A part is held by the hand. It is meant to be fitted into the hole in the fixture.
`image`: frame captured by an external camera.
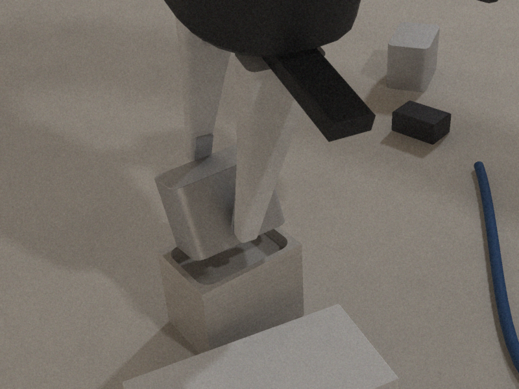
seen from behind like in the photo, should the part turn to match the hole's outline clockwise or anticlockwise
anticlockwise

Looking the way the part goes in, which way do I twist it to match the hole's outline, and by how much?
Counterclockwise, 8.1°

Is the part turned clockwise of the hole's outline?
Yes.

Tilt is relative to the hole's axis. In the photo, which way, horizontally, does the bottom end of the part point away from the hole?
Right

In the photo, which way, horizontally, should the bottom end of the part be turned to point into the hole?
Left

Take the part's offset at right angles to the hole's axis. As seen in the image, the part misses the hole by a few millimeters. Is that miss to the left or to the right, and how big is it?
To the right, 0.9 mm

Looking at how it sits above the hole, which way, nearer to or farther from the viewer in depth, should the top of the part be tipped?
Toward the viewer

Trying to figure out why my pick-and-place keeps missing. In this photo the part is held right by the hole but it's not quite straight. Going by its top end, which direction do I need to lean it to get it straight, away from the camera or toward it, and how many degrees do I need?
Toward the camera, 15.2°
